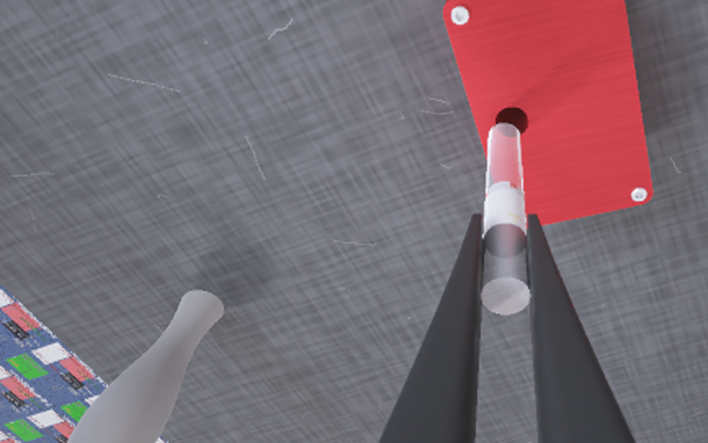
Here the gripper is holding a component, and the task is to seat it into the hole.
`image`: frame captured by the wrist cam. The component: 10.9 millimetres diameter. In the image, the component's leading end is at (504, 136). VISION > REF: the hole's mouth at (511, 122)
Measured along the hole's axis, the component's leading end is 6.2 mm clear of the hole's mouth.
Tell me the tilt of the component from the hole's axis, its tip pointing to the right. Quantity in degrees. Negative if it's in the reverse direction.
0
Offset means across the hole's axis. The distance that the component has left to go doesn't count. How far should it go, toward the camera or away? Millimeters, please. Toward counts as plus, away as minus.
+2 mm
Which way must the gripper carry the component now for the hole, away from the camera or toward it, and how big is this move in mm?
Toward the camera, 2 mm.
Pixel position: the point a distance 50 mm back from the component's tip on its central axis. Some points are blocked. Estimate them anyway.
(505, 219)
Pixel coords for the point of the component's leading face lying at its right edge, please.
(518, 135)
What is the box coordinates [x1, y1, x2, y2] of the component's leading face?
[490, 123, 518, 148]
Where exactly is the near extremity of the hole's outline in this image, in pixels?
(511, 106)
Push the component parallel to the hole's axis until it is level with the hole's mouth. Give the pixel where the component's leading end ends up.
(504, 128)
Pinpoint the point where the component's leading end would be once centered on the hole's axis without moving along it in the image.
(512, 129)
